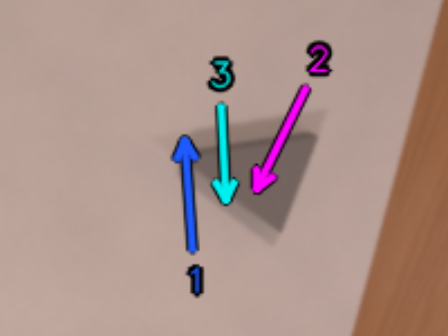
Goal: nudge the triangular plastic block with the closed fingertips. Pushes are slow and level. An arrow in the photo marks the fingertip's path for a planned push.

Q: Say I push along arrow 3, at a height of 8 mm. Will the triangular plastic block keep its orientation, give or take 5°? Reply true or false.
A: false

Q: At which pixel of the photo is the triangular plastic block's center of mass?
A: (256, 174)

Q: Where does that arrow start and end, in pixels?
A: From (221, 106) to (225, 200)
